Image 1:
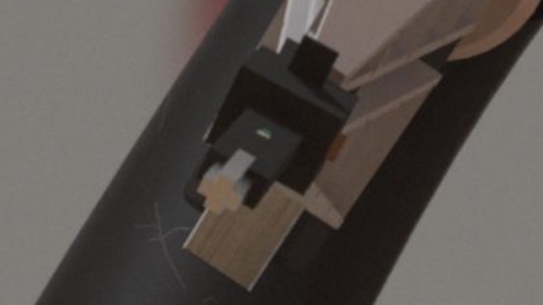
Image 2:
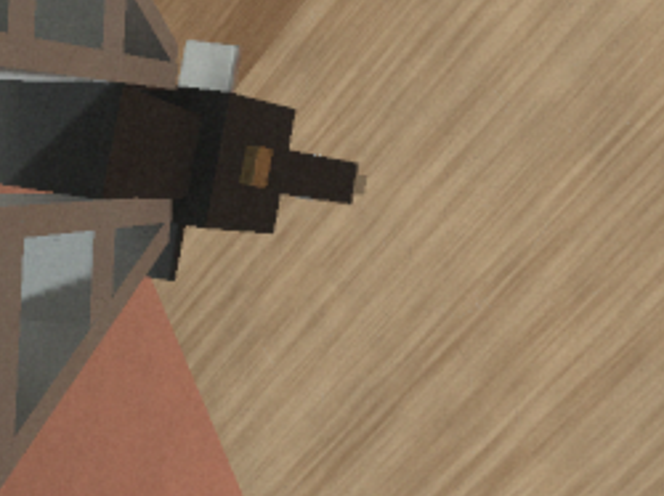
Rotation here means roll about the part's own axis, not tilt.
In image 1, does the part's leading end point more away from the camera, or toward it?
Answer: Toward
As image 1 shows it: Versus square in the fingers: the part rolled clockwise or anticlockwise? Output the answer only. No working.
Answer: Anticlockwise
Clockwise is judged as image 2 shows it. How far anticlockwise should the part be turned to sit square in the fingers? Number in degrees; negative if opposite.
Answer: 5
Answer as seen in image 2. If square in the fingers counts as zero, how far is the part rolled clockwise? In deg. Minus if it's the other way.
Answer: 5
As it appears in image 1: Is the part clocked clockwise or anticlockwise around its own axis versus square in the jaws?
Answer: Anticlockwise
